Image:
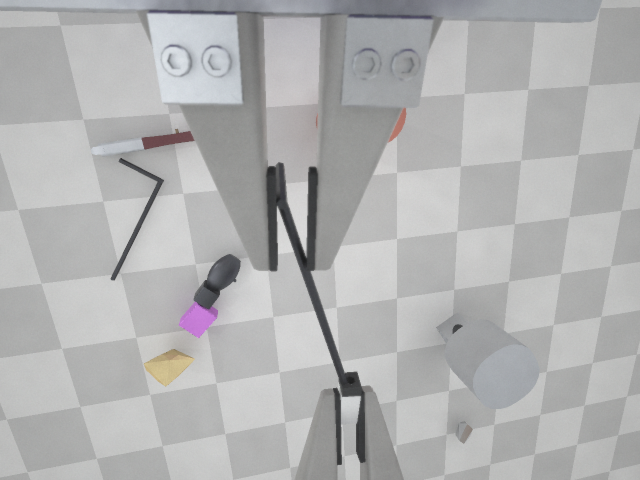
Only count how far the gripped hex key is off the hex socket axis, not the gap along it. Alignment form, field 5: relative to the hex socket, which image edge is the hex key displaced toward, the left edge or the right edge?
Left edge
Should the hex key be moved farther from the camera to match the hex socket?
Yes
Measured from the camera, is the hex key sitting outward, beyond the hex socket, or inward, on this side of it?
Inward
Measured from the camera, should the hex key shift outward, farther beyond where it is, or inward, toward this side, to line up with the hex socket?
Outward
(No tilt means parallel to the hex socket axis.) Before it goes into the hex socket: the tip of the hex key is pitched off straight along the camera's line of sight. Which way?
Away from the lens
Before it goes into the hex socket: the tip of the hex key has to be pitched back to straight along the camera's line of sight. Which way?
Toward the lens
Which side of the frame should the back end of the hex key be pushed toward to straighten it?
Right
